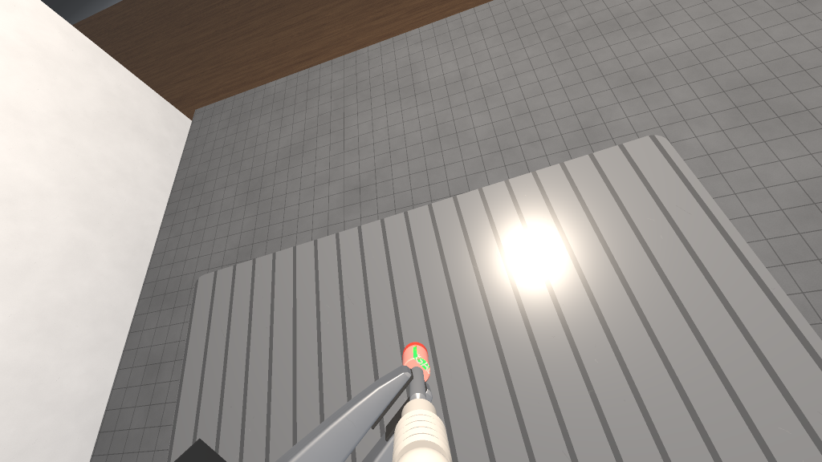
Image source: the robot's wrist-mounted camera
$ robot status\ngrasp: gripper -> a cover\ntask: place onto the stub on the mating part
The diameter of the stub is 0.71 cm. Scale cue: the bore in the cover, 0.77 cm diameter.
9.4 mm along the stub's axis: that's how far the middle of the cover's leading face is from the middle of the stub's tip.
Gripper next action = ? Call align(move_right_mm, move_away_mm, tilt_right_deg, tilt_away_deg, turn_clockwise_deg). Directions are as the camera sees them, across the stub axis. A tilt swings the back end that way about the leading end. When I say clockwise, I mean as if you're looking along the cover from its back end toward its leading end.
align(0.0, 0.0, 0, 0, 0)
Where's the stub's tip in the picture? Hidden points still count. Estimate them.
(418,403)
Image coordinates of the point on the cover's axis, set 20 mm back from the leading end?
(421,451)
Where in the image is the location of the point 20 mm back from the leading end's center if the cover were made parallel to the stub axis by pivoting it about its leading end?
(421,451)
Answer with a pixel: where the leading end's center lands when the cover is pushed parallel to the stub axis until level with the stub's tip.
(418,403)
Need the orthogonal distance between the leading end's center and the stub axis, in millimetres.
0.0 mm
